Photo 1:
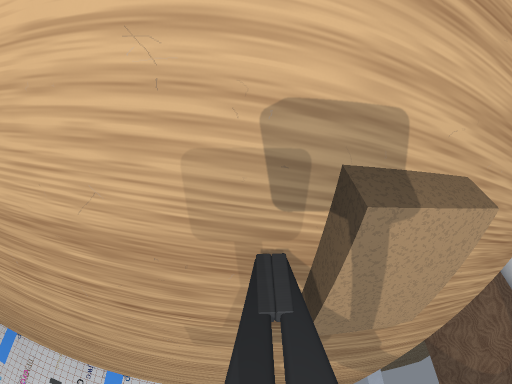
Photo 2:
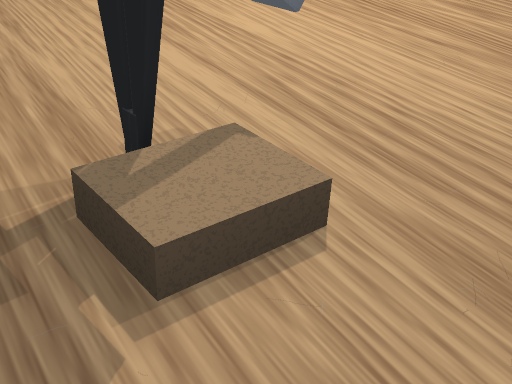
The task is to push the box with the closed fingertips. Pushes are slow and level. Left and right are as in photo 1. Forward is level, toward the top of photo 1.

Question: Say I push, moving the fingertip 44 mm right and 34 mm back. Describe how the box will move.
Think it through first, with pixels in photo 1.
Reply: The push goes from (270, 259) to (335, 288).
In photo 1, it goes mostly right.
The center of mass is at (391, 265). Projected to the push's height, it's at (386, 255).
The push's line passes below the center of mass.
Pushing right, below the center of mass, turns it counterclockwise.
Answer: It slides, and turns counterclockwise by about 25° (seen from above).
